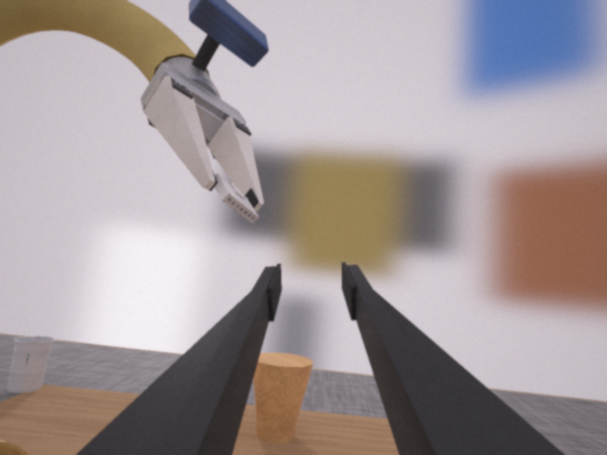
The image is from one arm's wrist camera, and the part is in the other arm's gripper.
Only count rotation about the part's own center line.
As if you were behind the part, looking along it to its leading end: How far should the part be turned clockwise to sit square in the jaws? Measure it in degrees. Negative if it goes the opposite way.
14

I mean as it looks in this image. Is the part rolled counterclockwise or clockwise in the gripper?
clockwise

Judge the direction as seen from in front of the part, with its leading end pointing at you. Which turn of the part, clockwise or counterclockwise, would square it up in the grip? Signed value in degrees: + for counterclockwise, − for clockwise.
14
